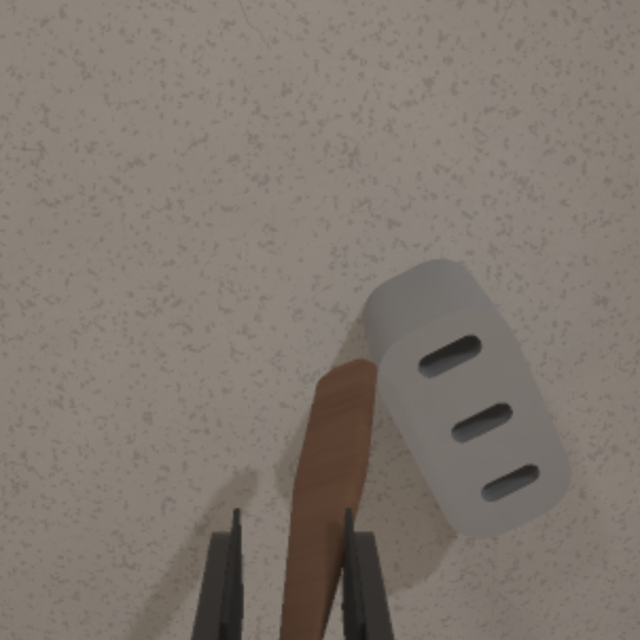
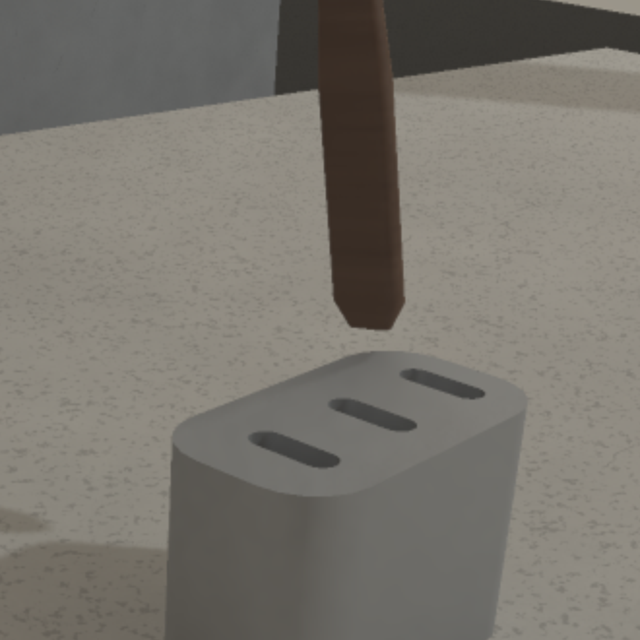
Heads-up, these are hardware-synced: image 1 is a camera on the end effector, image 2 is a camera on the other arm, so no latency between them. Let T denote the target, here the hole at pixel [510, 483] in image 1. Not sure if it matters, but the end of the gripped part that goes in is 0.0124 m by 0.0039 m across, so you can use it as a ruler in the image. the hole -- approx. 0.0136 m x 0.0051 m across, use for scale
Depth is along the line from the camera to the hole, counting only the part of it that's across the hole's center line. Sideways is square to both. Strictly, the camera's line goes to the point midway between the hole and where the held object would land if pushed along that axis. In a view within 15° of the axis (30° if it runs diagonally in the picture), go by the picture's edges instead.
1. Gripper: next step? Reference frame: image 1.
Swing the gripped part's tail end 9.5° to the right and 2.7° nearer to the camera, pivoting on its leading end. Shift the gripped part 23 mm to the right and 39 mm further from the camera. Then push it straight in.

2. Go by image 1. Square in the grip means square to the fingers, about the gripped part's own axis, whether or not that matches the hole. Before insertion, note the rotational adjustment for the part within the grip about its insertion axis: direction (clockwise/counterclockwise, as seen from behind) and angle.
Clockwise, 27.2°

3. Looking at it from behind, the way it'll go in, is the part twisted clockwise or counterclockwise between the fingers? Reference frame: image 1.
counterclockwise
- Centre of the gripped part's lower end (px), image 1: (348, 367)
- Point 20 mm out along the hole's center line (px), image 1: (534, 535)
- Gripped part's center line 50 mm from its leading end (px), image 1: (320, 535)
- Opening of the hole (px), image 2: (293, 449)
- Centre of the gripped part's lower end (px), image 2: (370, 327)
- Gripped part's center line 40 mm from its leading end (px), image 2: (353, 52)
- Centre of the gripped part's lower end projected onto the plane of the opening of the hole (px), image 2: (369, 336)
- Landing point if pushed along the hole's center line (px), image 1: (348, 364)

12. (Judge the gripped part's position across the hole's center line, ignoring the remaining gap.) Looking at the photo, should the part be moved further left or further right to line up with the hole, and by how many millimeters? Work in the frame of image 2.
Further left, 9 mm
